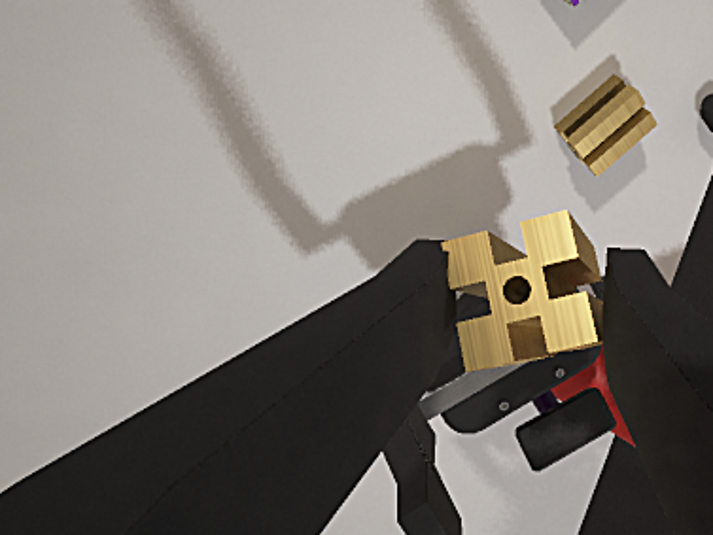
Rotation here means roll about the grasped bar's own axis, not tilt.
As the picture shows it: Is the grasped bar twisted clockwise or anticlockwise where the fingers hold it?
Anticlockwise
